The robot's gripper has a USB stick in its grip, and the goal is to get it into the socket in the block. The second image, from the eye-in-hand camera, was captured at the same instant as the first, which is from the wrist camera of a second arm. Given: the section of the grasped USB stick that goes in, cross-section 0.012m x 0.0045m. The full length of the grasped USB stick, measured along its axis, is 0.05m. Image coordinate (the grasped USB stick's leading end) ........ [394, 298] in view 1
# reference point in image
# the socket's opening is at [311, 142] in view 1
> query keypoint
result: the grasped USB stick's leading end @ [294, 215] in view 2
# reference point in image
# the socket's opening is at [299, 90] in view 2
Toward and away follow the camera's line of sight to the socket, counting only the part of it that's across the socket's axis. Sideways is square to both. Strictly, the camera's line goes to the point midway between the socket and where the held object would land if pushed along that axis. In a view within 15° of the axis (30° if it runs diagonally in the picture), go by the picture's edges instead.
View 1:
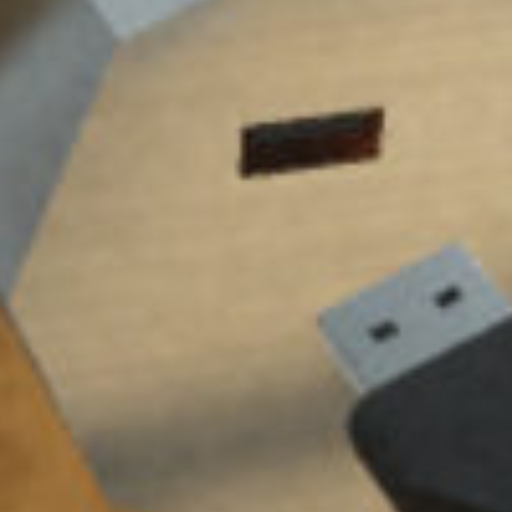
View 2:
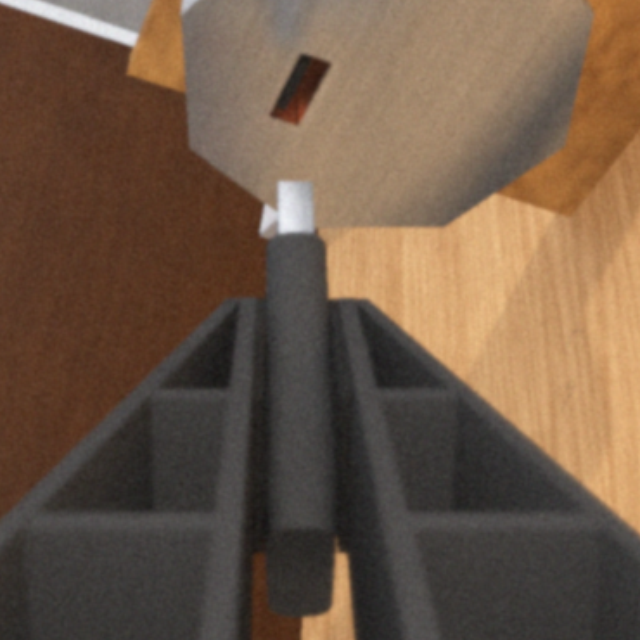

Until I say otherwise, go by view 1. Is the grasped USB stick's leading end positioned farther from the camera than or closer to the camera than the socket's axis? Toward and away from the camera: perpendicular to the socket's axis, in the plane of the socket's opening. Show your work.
View 1: tip at [394, 298], socket at [311, 142]
View 2: tip at [294, 215], socket at [299, 90]
Let g be the gap along the axis, d the offset away from view 1's camera, and s the offset to the right in view 1
s ≈ -2.3 mm
In view 1 it looks 12.7 mm out along the axis: 0.59 g + 0.81 d + 0.01 s = 12.7
In view 2 it looks -1.3 mm across the axis (right is positive): 0.98 d - 0.19 s = -1.3
Solving: g = 24.0 mm, d = -1.8 mm
=> Closer
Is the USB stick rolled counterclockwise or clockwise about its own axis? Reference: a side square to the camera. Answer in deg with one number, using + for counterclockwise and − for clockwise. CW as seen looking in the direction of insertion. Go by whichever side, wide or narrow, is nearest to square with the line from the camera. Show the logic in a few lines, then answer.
Across its tip, its midline runs from [322, 336] to [465, 260]
Square to the camera, that would run from [330, 348] to [458, 247]
So it's rolled about 13° clockwise
=> -13
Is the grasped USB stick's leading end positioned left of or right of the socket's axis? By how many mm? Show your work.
Tip at [394, 298], socket at [311, 142]
Gap along the axis ≈ 24.1 mm
Pushed straight in, it lands at [277, 146]
Its miss has a component of 28.7 px left
Scale that way ≈ 12.54 px/mm
Offset = 28.7 / 12.54 = 2.3 mm
=> Left, 2.3 mm
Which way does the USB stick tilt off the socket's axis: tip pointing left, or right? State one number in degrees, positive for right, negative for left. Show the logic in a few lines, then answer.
Tip at [394, 298]
10 mm back along its center line: [448, 368]
If it were straight, that would be at [448, 369]
The difference has a component of 0.7 px right
At about 14.13 px/mm, that's 0.7 / 14.13 = 0.0 mm
Its rear end leans asin(0.0 / 10) = 0° that way
=> 0
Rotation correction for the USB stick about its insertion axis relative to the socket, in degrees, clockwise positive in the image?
+23
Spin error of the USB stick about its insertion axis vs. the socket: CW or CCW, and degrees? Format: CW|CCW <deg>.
CCW 23
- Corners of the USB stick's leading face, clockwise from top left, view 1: [313, 313], [457, 237], [473, 283], [331, 358]
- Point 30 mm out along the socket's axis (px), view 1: [462, 334]
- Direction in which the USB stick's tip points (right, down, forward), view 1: [-0.36, -0.56, 0.74]
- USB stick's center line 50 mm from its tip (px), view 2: [301, 571]
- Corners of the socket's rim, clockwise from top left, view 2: [301, 52], [332, 62], [298, 125], [268, 116]
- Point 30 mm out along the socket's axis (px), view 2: [305, 231]
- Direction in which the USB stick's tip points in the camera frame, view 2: [0.00, -0.64, 0.76]
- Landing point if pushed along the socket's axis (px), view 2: [291, 104]
